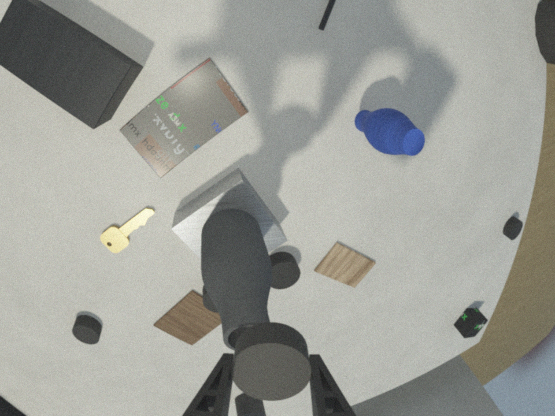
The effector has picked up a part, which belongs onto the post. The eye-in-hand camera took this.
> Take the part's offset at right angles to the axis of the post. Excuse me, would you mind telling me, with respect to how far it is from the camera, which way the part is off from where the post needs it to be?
Too near the camera
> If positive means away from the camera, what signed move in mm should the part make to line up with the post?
+4 mm
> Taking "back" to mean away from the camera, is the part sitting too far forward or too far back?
too far forward
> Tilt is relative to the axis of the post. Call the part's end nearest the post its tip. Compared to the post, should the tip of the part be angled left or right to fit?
Left.
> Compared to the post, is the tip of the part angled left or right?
Right.
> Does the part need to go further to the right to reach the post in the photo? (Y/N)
N
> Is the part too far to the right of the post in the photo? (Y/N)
Y
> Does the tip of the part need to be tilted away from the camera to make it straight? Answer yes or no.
no
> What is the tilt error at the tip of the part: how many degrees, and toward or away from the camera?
19.5° away from the camera
